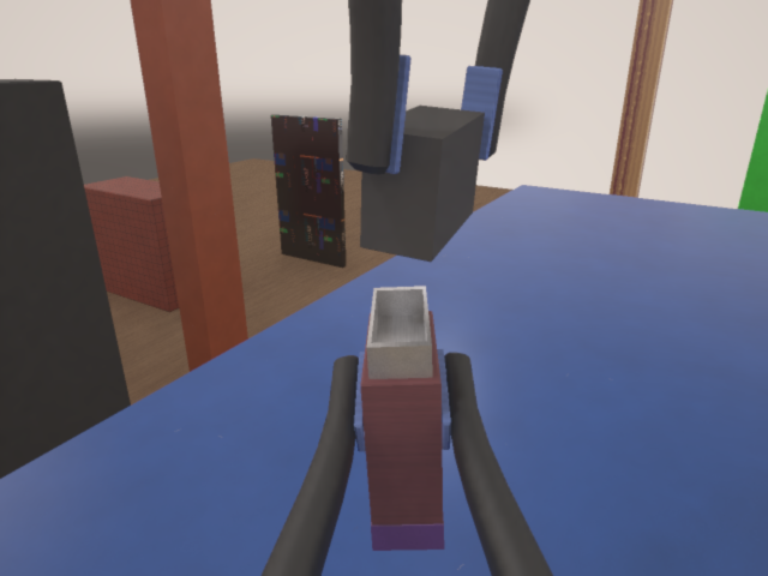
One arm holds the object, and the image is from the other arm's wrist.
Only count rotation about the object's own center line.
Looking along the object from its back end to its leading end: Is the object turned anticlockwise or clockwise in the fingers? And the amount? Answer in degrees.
anticlockwise, 14.4 degrees

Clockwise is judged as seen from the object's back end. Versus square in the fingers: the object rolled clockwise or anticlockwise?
anticlockwise

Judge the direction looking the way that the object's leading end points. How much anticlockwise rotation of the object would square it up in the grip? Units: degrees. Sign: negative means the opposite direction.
-14.4
